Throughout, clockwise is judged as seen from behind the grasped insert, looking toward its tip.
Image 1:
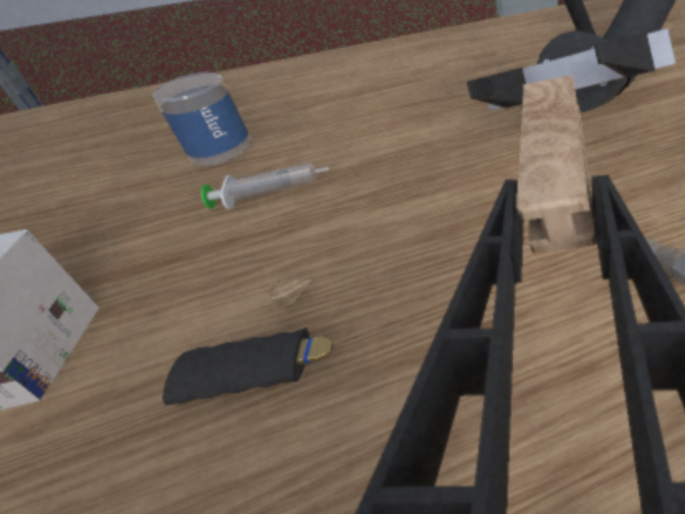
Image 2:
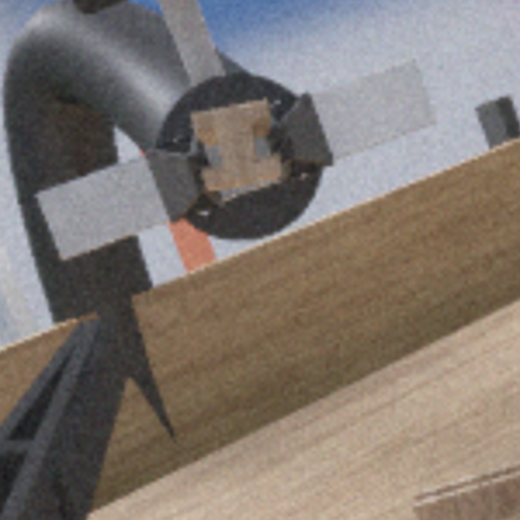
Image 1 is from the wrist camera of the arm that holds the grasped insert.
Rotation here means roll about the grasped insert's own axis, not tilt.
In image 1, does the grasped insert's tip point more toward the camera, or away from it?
Away

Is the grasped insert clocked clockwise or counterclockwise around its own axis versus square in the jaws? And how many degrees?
9° counterclockwise

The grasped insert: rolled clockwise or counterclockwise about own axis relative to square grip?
Counterclockwise
